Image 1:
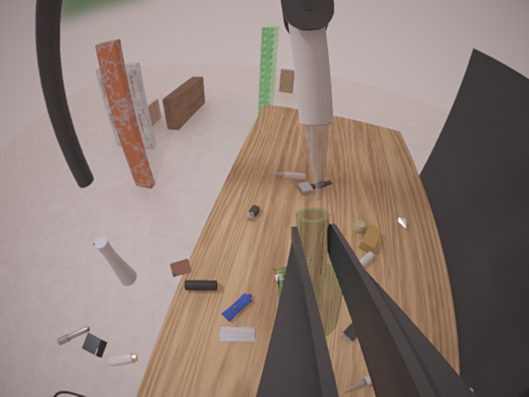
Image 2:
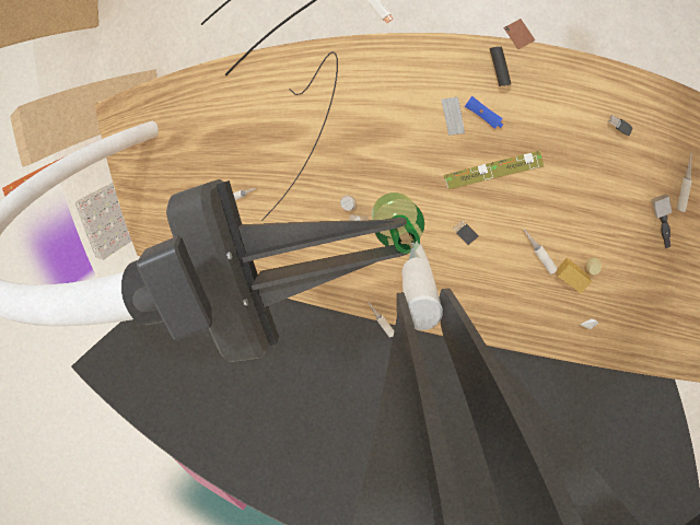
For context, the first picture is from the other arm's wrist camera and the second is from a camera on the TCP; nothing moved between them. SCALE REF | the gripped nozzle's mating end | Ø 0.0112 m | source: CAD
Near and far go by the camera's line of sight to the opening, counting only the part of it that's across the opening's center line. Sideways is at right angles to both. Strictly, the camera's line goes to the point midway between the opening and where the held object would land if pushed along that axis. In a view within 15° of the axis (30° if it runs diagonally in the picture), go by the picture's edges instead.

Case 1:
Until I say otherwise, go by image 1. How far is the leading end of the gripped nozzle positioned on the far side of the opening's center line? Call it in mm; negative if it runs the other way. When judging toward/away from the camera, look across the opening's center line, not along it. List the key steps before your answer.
Image 1: tip at [319, 199], opening at [312, 214]
Image 2: tip at [412, 249], opening at [407, 241]
Let g be the gap along the axis, d the offset away from image 1's camera, and s the offset to the right in image 1
s ≈ 3.6 mm
In image 1 it looks 7.4 mm out along the axis: 0.9 g + 0.44 d - 0.01 s = 7.4
In image 2 it looks 0.9 mm across the axis (right is positive): 0.89 d - 0.45 s = 0.9
Solving: g = 6.9 mm, d = 2.8 mm
Final answer: 2.8
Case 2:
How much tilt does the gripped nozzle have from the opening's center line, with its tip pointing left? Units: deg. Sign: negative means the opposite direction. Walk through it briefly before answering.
Tip at [319, 199]
50 mm back along its center line: [314, 97]
If it were straight, that would be at [318, 97]
The difference has a component of 3.5 px left
At about 2.27 px/mm, that's 3.5 / 2.27 = 1.5 mm
Its tail end leans asin(1.5 / 50) = 2° that way, so its tip points right
Final answer: -2
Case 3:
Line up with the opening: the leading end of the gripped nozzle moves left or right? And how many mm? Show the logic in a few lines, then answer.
Tip at [319, 199], opening at [312, 214]
Gap along the axis ≈ 6.9 mm
Pushed straight in, it lands at [319, 212]
Its miss has a component of 7.0 px right
Scale that way ≈ 1.96 px/mm
Offset = 7.0 / 1.96 = 3.6 mm
Final answer: 3.6 mm left
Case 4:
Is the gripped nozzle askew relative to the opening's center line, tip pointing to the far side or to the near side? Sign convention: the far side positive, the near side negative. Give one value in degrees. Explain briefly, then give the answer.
If it were straight, the gripped nozzle would be seen about 67° from end-on
It's seen about 61° from end-on
Its tail end leans 67 - 61 = 6° to the near side, so its tip points to the far side
Final answer: 6
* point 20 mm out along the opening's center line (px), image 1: [312, 176]
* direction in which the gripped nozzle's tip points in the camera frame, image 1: [0.13, 0.86, 0.49]
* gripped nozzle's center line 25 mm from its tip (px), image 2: [415, 262]
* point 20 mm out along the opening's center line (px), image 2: [411, 251]
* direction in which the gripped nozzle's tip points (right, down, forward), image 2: [0.13, -0.35, 0.93]
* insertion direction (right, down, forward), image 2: [0.03, -0.38, 0.92]
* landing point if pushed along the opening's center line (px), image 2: [411, 246]
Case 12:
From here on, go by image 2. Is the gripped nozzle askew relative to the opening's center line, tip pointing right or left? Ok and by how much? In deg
5° right
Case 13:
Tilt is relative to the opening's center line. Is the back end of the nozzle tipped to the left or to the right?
left
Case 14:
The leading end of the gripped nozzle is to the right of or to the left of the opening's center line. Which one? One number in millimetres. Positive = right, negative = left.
0.9
